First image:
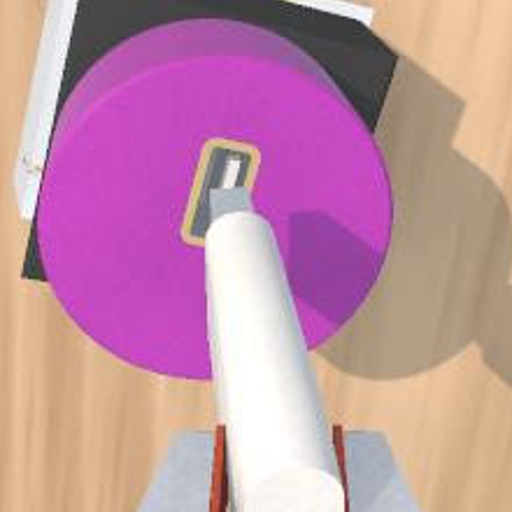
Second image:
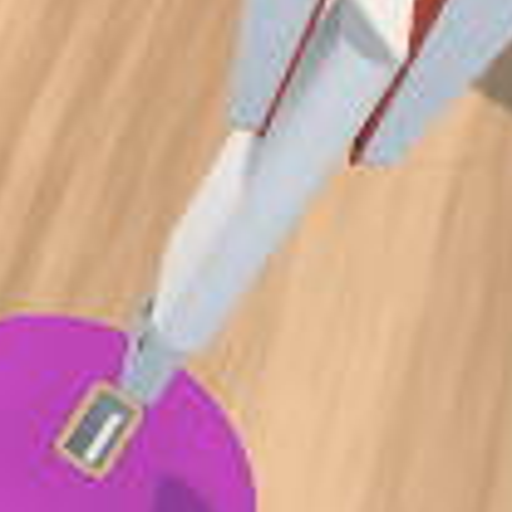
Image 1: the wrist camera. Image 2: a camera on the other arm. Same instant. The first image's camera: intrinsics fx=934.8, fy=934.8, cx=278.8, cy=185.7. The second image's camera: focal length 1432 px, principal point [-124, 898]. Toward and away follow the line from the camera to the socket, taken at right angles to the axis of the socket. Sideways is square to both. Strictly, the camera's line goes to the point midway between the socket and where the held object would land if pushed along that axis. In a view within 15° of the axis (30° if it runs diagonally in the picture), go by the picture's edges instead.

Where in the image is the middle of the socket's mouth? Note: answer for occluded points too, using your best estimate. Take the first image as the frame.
[220, 195]
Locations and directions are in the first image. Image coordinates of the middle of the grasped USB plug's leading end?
[229, 233]
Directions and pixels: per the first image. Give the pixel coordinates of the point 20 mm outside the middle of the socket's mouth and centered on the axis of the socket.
[236, 264]
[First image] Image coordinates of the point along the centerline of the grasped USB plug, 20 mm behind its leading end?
[248, 326]
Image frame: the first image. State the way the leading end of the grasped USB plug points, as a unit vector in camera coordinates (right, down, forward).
[-0.14, -0.41, 0.90]
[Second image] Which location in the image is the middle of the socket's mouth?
[100, 428]
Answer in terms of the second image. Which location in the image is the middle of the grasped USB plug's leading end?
[142, 363]
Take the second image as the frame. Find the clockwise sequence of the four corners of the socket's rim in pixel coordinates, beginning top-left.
[102, 387], [136, 409], [97, 471], [62, 448]
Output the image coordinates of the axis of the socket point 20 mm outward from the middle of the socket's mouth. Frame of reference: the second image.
[171, 318]
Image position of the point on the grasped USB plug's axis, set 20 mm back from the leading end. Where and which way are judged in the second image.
[220, 242]
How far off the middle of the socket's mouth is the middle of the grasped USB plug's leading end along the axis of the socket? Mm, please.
12 mm
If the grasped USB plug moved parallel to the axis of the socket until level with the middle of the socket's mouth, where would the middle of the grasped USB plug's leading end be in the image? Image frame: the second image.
[100, 428]
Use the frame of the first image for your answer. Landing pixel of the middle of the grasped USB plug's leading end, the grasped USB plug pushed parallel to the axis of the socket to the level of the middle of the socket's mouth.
[220, 193]
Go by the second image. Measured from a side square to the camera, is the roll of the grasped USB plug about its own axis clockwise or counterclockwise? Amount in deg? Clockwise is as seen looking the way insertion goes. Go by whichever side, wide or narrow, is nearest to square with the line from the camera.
Counterclockwise, 16.4°
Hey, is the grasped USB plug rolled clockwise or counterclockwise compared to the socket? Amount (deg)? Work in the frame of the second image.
Counterclockwise, 16.2°
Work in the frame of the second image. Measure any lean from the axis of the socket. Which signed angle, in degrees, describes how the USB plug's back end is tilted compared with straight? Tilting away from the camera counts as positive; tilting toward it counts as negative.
-2.5°
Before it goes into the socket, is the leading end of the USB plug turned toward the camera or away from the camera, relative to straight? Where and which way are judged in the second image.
away
